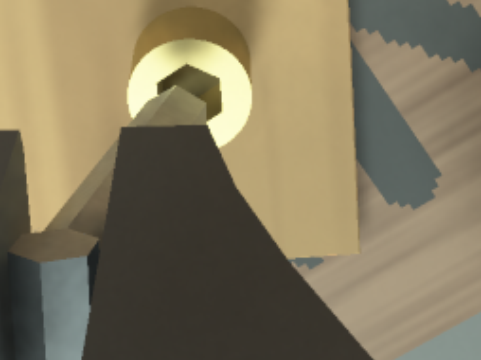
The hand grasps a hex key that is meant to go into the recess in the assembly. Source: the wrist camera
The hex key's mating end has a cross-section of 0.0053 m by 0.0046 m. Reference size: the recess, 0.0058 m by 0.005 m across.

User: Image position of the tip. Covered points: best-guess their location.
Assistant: (178, 117)

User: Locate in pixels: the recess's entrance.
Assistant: (189, 97)

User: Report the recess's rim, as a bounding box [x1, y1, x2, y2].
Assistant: [156, 65, 222, 129]

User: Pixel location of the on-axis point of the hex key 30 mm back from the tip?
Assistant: (70, 268)

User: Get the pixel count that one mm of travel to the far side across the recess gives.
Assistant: 11.7

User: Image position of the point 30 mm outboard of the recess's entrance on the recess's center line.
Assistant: (180, 287)

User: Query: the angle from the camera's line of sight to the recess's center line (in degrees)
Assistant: 23°

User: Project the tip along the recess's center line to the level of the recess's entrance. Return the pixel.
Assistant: (179, 93)

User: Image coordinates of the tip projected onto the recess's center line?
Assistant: (188, 121)

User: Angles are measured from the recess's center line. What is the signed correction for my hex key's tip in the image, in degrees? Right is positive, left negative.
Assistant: -11°

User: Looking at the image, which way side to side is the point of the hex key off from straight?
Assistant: Right

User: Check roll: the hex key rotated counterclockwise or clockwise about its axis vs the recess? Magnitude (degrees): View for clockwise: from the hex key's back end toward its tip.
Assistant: Clockwise, 3°

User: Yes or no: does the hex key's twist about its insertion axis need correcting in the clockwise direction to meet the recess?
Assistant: No

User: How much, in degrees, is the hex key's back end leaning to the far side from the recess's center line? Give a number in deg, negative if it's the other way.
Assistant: -6

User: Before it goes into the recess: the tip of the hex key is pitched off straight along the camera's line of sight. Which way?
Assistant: Away from the lens
